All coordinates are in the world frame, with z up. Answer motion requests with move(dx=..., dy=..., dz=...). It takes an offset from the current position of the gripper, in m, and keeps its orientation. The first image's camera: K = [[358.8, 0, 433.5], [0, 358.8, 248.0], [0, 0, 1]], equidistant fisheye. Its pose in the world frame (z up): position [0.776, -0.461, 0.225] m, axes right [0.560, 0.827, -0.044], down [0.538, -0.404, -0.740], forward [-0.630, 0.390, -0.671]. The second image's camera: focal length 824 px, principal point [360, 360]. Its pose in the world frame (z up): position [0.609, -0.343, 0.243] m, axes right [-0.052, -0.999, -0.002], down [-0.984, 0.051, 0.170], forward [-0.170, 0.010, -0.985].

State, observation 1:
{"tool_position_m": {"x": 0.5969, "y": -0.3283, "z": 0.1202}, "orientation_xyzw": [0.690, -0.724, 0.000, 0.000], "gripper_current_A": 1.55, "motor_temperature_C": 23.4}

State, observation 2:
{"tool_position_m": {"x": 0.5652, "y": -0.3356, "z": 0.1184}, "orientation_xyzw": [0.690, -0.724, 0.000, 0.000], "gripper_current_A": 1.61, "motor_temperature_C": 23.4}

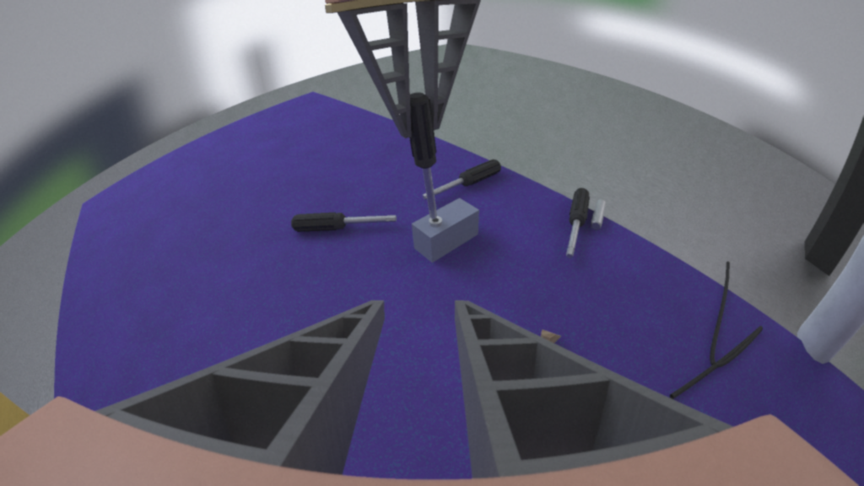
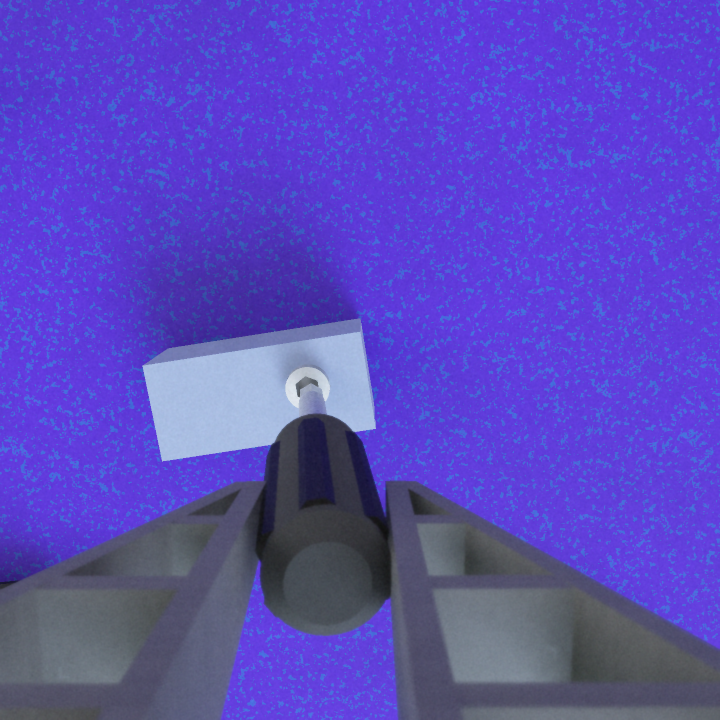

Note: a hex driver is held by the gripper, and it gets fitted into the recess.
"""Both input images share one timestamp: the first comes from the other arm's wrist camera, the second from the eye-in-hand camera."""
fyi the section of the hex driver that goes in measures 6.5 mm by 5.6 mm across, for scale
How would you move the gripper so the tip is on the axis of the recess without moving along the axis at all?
move(dx=0.0011, dy=0.0011, dz=0.0000)
